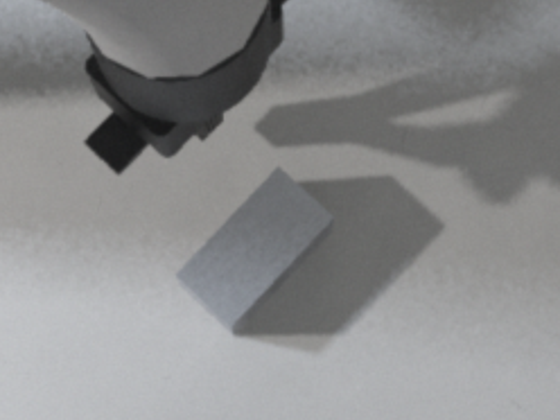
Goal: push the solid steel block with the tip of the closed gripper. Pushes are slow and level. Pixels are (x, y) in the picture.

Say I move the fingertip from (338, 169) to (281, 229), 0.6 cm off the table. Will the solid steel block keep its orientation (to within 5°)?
Yes.
